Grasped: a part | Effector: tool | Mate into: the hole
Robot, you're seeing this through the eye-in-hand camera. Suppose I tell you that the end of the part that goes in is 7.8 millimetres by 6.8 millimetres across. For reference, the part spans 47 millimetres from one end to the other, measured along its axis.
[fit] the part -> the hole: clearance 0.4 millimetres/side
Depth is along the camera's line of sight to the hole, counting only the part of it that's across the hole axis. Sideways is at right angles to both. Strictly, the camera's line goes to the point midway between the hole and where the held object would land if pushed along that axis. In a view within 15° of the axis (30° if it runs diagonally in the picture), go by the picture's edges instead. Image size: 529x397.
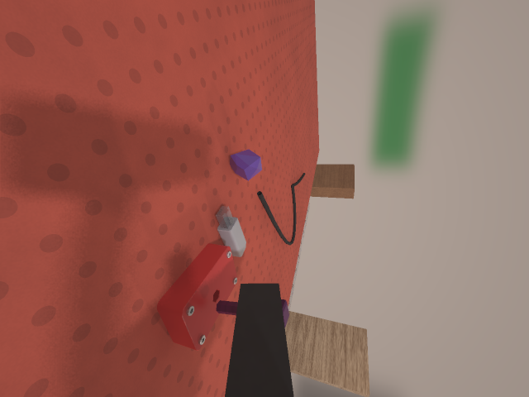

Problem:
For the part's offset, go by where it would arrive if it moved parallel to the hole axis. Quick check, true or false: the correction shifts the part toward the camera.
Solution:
False

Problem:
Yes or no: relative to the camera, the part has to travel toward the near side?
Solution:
No

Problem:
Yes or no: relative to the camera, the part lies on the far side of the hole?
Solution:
No

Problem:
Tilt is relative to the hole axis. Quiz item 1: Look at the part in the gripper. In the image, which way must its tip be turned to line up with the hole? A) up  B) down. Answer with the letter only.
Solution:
A

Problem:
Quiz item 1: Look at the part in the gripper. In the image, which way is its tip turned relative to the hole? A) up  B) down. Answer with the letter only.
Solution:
B

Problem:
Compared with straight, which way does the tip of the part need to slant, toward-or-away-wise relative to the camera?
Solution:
Toward the camera

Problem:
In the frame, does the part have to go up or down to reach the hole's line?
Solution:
It has to go up in the frame.

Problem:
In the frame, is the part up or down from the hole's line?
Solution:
It's down from the line in the frame.
